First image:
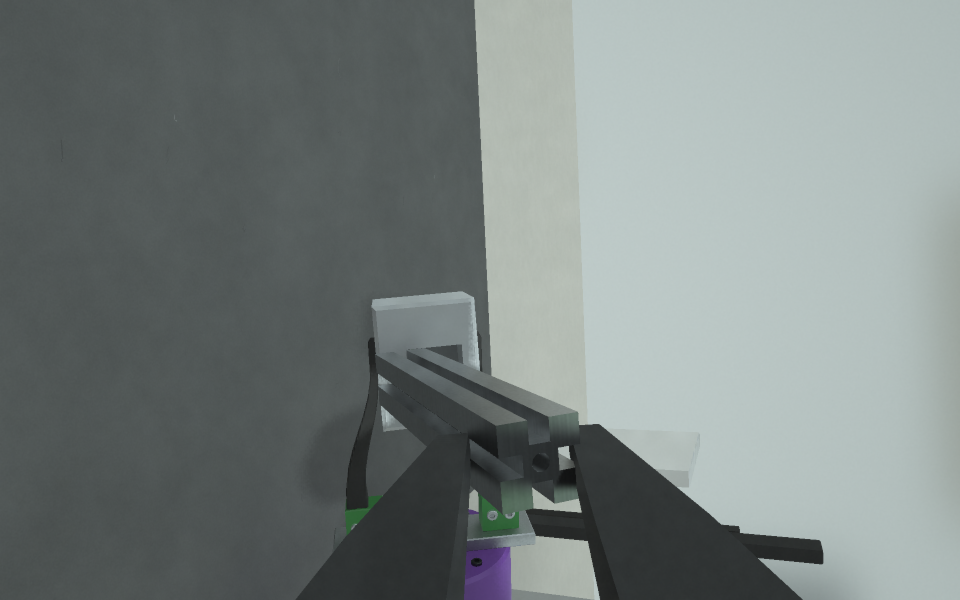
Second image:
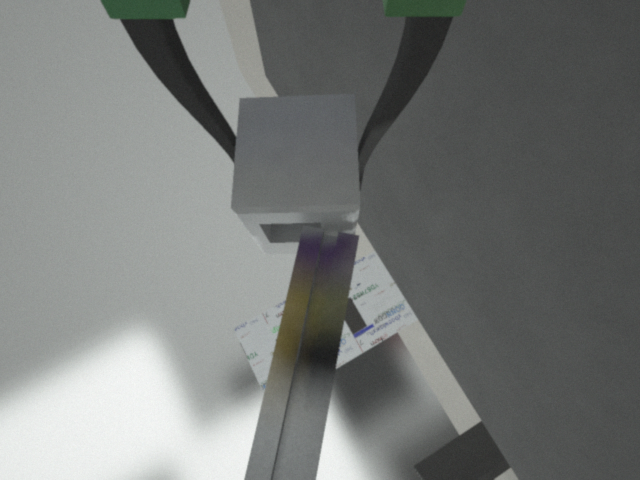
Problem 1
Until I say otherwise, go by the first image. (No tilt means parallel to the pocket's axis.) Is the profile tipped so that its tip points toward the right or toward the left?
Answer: Its tip points toward the left.

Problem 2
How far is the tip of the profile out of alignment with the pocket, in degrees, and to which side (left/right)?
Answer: 12 degrees, left

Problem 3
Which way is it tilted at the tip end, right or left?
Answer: left

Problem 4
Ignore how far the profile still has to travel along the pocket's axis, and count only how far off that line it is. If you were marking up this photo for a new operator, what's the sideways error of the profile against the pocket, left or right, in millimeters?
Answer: Left, 14.3 mm

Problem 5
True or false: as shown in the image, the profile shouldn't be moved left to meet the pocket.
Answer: True

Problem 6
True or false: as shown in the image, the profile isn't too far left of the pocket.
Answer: False
